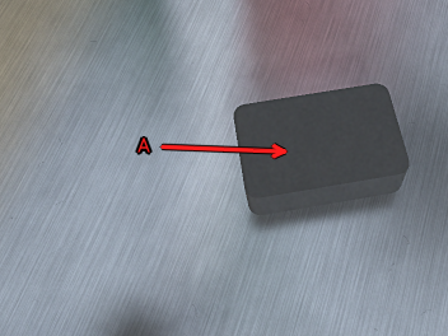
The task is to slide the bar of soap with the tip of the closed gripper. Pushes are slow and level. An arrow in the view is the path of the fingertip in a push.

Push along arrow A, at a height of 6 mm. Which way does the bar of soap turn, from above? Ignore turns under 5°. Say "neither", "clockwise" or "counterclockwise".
neither

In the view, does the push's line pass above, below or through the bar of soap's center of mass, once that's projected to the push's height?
Through it

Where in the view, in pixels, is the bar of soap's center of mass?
(318, 148)

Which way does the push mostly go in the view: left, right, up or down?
right

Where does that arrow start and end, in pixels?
From (162, 146) to (284, 151)
